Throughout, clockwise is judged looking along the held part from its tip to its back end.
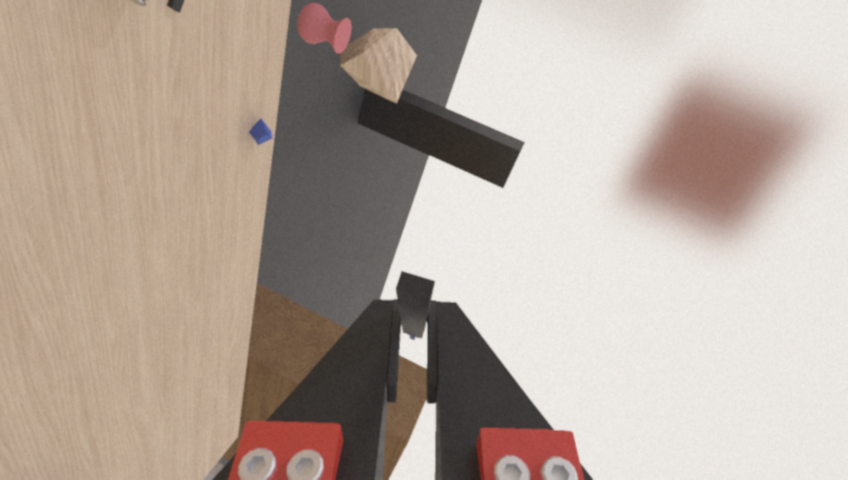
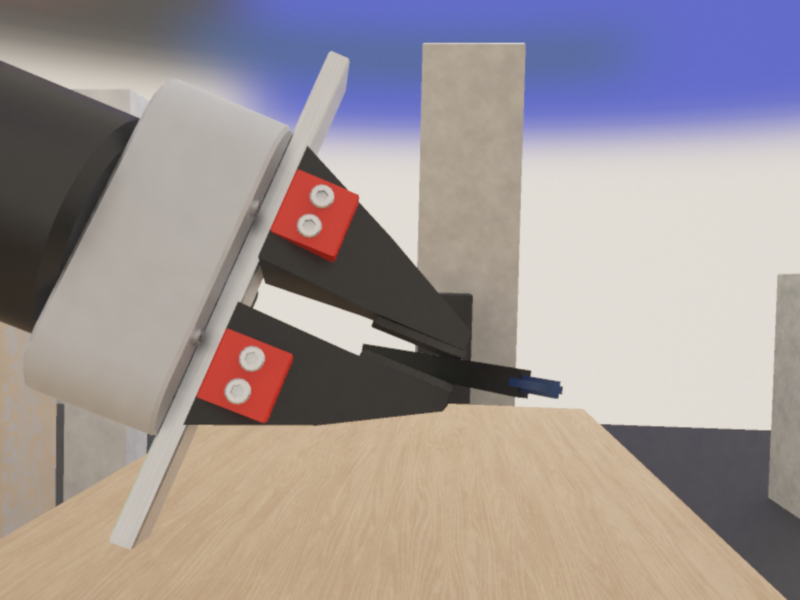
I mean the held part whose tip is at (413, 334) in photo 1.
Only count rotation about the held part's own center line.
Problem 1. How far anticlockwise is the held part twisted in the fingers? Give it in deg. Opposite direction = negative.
15
